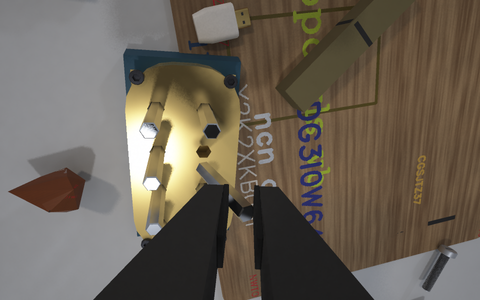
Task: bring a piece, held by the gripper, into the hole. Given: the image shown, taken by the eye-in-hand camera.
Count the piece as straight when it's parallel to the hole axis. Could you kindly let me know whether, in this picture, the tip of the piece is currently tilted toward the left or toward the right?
The tip is tilted toward the left.
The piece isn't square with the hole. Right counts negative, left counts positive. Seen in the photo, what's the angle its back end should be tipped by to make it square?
17°
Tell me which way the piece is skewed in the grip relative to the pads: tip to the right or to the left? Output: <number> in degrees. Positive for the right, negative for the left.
-30
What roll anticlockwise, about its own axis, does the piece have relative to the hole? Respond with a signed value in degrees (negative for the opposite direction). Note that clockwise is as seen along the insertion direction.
3
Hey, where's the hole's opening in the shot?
[203, 151]
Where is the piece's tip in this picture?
[202, 168]
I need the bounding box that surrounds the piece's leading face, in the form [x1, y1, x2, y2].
[196, 161, 209, 174]
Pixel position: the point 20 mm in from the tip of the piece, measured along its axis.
[223, 189]
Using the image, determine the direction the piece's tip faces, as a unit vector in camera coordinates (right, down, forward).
[-0.48, -0.33, 0.81]
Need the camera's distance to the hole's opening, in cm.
13.0 cm
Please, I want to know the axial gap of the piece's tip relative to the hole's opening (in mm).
14 mm
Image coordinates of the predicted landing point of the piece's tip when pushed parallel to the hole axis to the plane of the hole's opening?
[200, 154]
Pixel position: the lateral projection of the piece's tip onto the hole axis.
[206, 164]
